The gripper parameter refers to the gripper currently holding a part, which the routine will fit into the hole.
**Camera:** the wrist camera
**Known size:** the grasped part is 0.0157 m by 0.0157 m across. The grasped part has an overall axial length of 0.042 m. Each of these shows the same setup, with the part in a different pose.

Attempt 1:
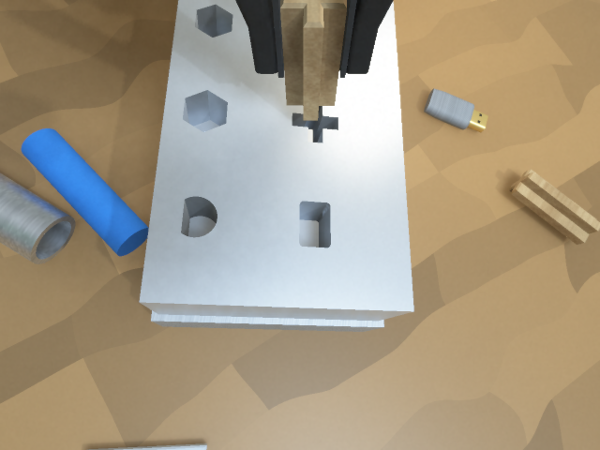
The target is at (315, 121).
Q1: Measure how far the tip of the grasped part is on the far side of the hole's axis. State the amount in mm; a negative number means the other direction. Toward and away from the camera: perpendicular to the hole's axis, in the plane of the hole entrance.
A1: 3.2

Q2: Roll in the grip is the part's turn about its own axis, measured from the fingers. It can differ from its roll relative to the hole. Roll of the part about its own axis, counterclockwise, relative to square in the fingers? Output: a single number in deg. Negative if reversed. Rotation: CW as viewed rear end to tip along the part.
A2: 0

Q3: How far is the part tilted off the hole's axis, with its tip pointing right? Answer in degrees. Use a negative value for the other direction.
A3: 9

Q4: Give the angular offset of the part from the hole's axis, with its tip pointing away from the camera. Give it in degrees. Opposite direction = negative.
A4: 3

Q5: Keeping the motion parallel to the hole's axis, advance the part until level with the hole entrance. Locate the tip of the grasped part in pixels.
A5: (307, 110)

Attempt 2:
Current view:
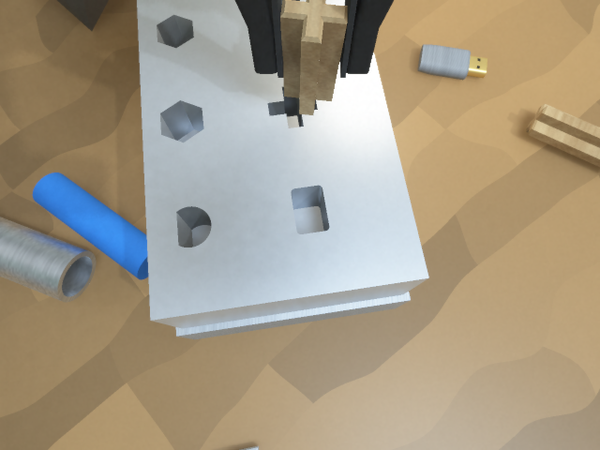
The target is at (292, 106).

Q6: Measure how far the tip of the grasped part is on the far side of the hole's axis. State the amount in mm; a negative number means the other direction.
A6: 4.0

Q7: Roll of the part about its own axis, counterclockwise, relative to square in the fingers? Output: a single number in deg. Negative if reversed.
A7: -5

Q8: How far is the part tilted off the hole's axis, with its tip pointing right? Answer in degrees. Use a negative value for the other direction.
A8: -1

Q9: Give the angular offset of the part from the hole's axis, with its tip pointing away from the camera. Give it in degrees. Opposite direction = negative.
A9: 8

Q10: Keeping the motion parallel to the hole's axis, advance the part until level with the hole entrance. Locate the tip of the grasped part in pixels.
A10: (308, 95)

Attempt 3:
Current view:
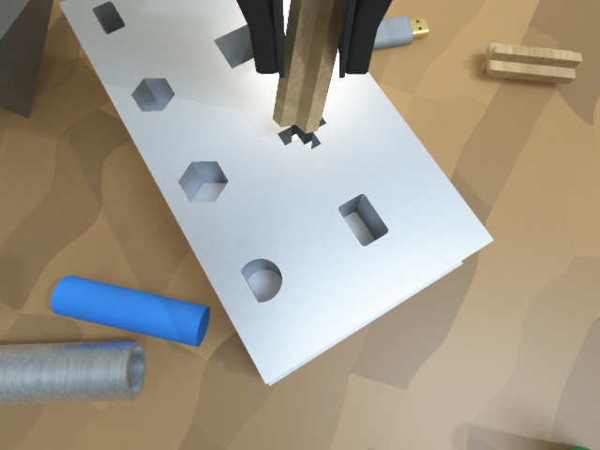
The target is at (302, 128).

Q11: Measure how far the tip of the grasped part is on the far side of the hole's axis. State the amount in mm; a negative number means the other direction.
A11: -0.8

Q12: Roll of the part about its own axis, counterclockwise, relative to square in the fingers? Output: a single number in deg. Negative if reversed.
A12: 35

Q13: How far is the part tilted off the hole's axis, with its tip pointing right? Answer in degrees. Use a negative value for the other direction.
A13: -9

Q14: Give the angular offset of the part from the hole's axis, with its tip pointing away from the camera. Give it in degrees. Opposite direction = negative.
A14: -32

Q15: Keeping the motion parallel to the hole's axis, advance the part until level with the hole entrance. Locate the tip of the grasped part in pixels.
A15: (297, 130)

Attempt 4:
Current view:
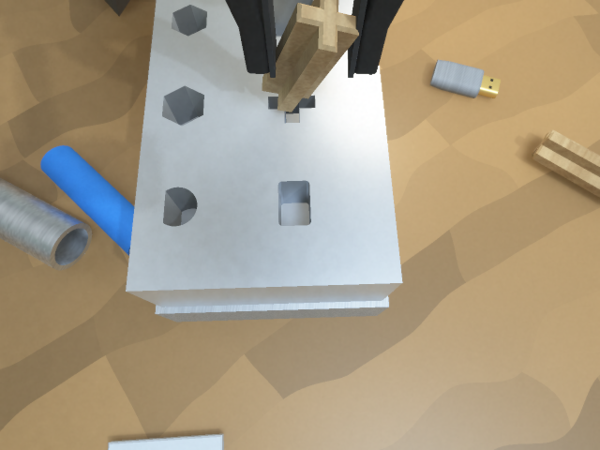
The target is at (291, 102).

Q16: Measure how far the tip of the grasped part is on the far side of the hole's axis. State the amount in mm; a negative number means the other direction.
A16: 2.0

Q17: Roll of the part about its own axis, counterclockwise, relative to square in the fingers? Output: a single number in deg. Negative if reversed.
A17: -2

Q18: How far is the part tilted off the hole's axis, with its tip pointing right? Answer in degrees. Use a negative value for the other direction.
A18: -16

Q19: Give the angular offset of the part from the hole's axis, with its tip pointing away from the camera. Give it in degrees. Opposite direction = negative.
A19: 14

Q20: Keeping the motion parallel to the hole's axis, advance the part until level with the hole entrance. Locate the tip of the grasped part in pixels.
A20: (285, 97)

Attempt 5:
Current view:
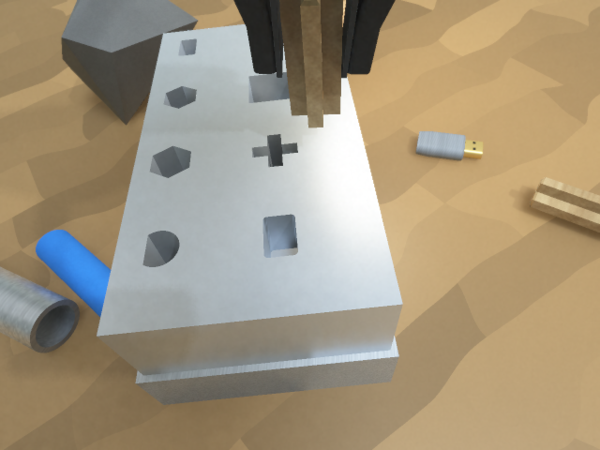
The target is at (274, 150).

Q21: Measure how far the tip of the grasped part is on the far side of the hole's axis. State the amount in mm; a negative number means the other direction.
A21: 1.4

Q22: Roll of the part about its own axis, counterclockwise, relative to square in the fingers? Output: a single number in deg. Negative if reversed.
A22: 0

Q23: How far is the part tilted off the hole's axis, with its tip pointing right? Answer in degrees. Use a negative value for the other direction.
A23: 0

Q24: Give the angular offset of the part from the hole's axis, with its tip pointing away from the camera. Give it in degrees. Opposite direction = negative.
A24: 6

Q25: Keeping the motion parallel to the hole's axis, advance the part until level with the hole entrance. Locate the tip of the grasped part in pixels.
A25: (317, 142)

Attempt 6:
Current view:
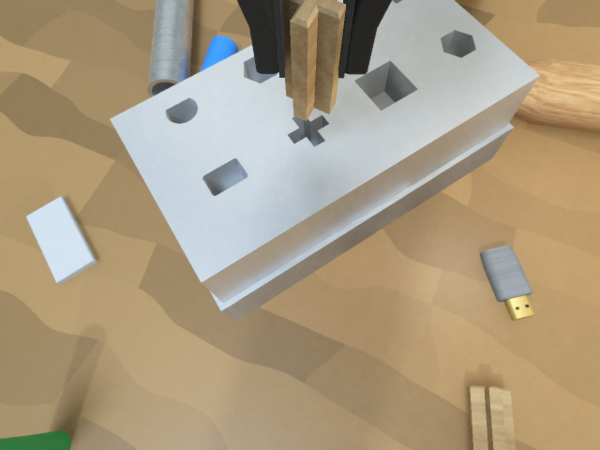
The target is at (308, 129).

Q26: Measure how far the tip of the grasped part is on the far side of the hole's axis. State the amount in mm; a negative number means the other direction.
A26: -4.8

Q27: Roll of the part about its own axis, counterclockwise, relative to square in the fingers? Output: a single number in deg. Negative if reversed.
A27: -26

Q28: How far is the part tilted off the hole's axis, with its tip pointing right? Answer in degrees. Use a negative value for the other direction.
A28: -3

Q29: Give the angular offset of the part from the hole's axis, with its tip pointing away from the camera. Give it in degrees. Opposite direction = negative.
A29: 5

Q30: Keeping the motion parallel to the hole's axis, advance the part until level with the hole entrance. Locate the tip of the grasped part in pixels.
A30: (312, 139)

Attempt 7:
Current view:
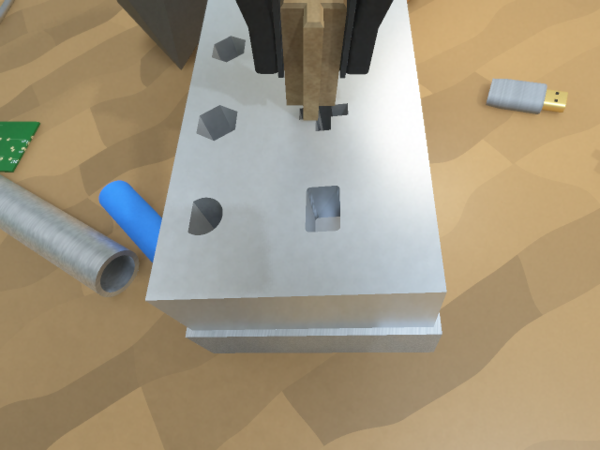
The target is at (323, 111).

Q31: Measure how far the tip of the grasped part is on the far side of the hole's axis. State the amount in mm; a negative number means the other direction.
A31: 4.2

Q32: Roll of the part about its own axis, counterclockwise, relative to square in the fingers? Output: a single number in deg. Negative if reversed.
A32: 0

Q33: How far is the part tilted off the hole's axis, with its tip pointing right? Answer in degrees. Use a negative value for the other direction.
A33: -8

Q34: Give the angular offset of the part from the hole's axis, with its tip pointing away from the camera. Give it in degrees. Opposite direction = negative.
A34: 12

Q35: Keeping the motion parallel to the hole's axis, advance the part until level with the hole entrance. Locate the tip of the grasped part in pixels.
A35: (311, 104)
